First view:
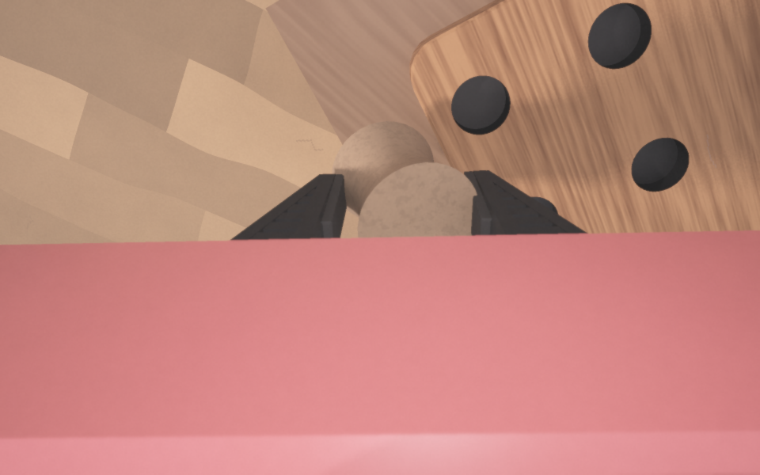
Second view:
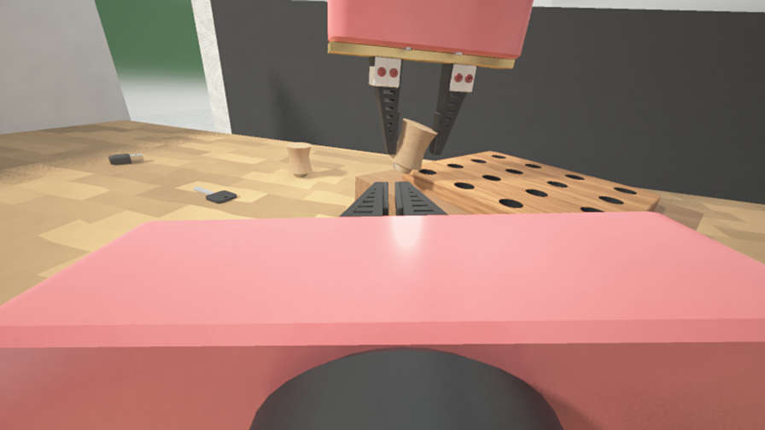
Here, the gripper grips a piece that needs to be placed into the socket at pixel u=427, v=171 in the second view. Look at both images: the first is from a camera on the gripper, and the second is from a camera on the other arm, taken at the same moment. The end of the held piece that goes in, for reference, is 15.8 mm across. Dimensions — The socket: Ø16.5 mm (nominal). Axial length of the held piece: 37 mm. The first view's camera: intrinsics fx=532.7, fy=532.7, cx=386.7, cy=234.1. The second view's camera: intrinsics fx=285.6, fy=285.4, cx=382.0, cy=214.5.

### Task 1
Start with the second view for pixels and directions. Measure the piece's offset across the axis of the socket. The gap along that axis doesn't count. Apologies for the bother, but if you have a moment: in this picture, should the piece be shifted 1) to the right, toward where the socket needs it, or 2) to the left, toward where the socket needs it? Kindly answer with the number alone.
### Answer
1
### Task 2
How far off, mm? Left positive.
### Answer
22.0 mm
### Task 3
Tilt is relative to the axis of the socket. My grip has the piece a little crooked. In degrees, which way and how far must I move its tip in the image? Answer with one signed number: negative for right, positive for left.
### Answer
-17.0°
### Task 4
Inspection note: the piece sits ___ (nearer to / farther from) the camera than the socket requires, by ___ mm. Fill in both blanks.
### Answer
Nearer to, 23.9 mm
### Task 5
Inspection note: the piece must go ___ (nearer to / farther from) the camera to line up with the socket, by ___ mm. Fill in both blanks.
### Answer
Farther from, 23.9 mm
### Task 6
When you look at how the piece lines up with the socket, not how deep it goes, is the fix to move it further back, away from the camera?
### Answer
Yes
